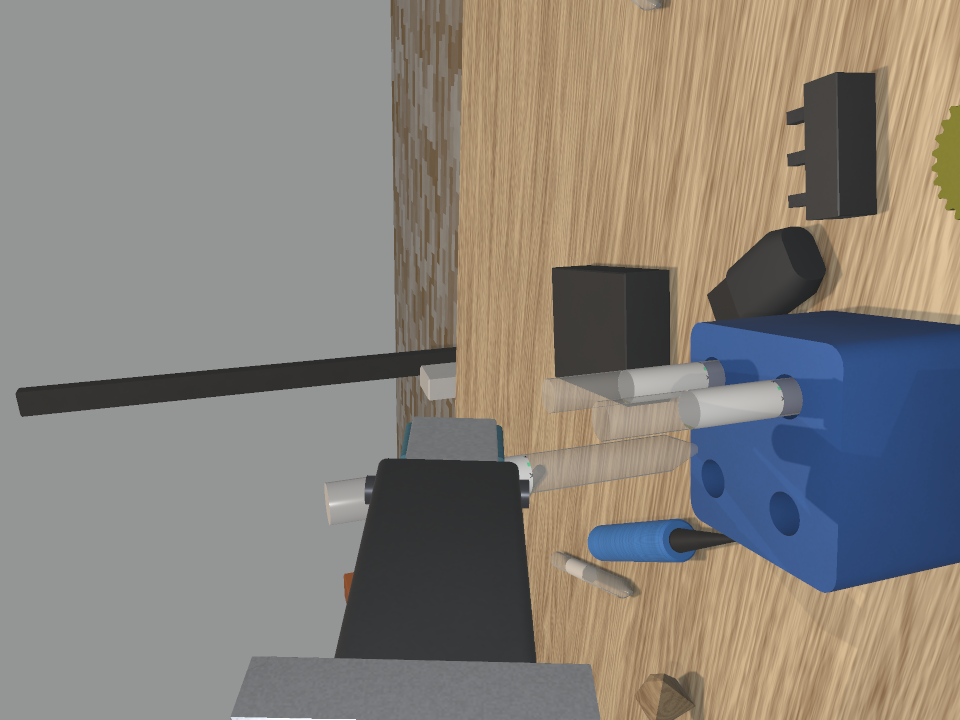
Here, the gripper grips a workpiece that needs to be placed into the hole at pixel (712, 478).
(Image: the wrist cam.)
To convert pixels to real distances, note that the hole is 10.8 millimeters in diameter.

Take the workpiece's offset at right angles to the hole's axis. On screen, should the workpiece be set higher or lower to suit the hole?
lower

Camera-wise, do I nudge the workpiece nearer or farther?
farther

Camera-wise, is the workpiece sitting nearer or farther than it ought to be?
nearer
